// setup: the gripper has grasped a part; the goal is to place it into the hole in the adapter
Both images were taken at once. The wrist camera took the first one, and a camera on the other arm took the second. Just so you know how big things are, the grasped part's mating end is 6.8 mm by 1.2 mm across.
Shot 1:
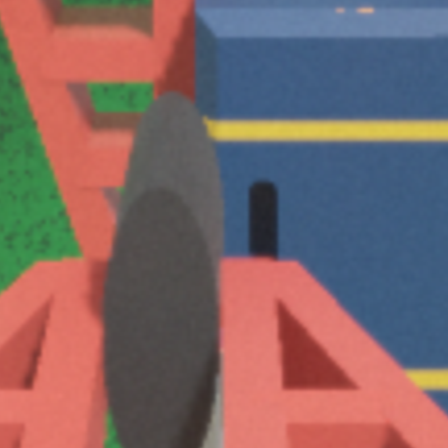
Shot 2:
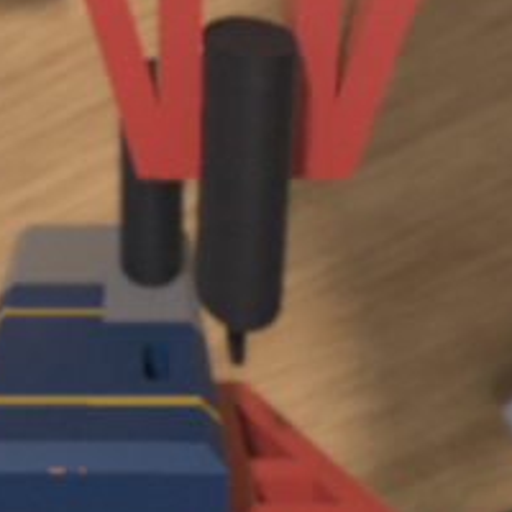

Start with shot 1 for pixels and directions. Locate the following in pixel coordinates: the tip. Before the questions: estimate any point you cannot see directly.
[175, 195]
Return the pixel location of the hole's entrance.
[263, 230]
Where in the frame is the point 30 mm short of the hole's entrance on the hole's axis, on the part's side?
[276, 425]
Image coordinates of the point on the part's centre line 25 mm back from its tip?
[161, 334]
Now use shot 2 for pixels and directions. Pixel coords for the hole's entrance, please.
[156, 361]
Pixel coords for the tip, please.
[234, 348]
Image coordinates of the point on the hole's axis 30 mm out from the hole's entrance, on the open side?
[159, 6]
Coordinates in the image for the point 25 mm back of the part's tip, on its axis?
[248, 43]
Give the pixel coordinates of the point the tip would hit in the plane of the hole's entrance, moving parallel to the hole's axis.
[233, 380]
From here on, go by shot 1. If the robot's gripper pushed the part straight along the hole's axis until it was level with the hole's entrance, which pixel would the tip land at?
[176, 182]
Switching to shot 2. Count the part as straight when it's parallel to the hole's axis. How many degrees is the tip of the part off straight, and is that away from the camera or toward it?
2°, away from the camera
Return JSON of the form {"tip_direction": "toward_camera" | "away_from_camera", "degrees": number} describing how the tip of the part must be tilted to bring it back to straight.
{"tip_direction": "toward_camera", "degrees": 2}
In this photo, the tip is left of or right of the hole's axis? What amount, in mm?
Right, 6.5 mm
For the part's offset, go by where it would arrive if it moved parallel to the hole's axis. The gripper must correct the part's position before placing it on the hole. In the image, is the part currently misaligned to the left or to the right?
To the right
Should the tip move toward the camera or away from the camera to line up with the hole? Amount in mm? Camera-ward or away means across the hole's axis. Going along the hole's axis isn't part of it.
Away, 3.3 mm
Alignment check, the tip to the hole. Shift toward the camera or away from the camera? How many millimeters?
Away, 3.3 mm
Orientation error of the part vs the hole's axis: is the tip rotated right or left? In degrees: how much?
Left, 1°
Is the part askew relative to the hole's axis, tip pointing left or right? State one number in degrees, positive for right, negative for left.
-1
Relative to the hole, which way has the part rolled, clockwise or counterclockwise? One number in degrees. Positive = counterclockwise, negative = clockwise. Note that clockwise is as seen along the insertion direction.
0
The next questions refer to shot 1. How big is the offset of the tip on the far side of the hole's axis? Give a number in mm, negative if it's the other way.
-3.7
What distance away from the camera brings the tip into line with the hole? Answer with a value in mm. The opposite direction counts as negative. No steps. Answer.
3.7
